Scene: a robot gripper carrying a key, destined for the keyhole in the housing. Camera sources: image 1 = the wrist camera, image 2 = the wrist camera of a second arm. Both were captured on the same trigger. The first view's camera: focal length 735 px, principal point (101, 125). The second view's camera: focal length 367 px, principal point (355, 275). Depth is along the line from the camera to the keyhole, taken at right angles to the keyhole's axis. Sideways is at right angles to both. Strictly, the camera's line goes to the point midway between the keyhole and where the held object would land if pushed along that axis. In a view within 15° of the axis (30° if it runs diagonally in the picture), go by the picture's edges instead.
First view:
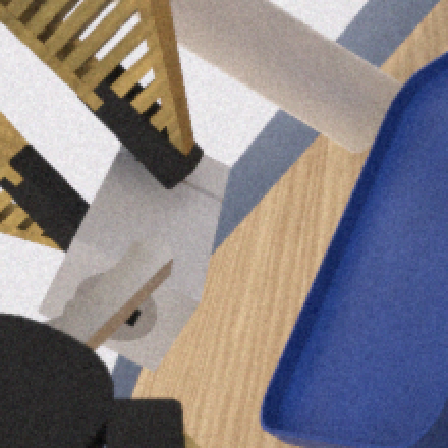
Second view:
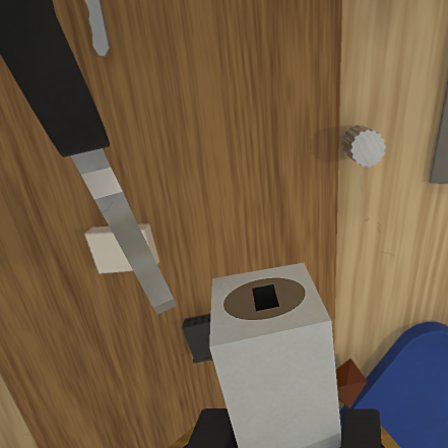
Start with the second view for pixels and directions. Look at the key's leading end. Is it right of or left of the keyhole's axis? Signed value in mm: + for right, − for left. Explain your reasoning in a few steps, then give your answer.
Tip at (164, 305), keyhole at (265, 297)
Gap along the axis ≈ 1.2 mm
Pushed straight in, it lands at (167, 312)
Its miss has a component of 98.9 px left
Scale that way ≈ 6.95 px/mm
Offset = 98.9 / 6.95 = 14.2 mm
Answer: -14.2

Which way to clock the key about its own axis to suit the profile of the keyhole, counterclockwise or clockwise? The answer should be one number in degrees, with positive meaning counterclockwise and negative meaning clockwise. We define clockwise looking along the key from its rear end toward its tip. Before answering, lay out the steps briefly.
Across its tip, its midline runs from (155, 310) to (174, 301)
Matched to the keyhole, that would run from (154, 308) to (174, 303)
So it's rolled about 19° counterclockwise
Answer: -19

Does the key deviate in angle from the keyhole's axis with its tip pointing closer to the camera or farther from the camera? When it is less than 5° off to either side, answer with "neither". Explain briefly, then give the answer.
If it were straight, the key would be seen about 63° from end-on
It's seen about 47° from end-on
Its rear end leans 63 - 47 = 16° closer to the camera, so its tip points farther from the camera
Answer: Farther
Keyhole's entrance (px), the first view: (115, 307)
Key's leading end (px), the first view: (159, 247)
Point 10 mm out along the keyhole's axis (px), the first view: (97, 355)
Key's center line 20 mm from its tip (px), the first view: (82, 318)
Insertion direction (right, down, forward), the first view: [0.26, -0.44, 0.86]
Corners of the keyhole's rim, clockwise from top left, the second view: (252, 288), (273, 284), (279, 306), (255, 311)
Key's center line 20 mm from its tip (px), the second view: (104, 187)
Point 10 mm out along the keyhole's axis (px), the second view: (254, 238)
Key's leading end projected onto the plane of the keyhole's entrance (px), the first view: (161, 242)

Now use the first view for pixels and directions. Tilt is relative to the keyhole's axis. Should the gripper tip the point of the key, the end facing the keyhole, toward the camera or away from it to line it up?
Toward the camera

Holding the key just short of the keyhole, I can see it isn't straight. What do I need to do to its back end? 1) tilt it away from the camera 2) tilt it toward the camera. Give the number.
1
